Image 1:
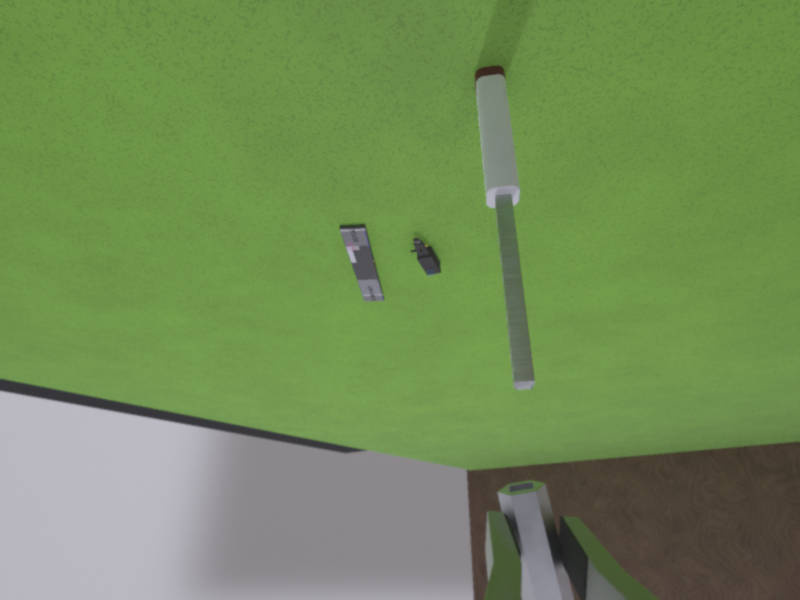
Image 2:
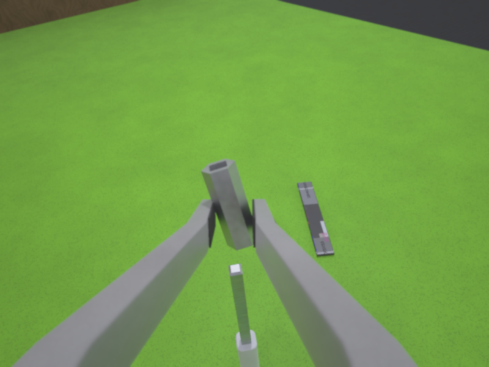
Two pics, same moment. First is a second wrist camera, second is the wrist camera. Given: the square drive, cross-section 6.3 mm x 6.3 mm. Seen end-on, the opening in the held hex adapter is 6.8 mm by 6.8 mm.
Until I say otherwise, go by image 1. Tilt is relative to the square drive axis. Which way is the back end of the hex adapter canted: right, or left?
It's canted right.
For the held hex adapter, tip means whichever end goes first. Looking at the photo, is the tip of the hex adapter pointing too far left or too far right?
It's pointing too far left.
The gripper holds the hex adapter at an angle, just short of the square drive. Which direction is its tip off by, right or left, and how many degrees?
Left, 8 degrees
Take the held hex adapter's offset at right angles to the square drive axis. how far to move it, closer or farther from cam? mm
farther, 9.8 mm
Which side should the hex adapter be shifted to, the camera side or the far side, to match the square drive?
The far side, 9.8 mm.
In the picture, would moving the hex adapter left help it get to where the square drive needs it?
No
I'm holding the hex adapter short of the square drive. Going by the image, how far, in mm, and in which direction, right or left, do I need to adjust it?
4.0 mm, right
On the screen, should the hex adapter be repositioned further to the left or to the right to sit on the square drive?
It should be repositioned further to the right.
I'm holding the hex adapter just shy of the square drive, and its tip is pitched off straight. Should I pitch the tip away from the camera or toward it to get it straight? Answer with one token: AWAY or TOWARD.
AWAY
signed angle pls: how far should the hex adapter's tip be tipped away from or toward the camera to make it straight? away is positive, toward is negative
+19°
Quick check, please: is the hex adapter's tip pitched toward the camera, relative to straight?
Yes
